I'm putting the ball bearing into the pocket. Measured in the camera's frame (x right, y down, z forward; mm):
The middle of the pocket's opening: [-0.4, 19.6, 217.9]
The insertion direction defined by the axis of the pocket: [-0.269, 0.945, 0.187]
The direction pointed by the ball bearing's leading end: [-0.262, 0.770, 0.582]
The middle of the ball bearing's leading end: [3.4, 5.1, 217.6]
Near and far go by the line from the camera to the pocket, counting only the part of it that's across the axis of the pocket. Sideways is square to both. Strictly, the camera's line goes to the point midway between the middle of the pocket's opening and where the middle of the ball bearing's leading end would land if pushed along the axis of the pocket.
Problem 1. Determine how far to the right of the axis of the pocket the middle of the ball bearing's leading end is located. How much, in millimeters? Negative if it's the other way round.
0
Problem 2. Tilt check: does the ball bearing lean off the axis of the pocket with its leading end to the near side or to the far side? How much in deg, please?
far side, 25 deg
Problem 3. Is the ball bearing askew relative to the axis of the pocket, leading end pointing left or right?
left
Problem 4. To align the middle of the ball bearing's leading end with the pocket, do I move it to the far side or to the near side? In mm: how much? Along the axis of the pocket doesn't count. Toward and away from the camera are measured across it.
near side, 3 mm
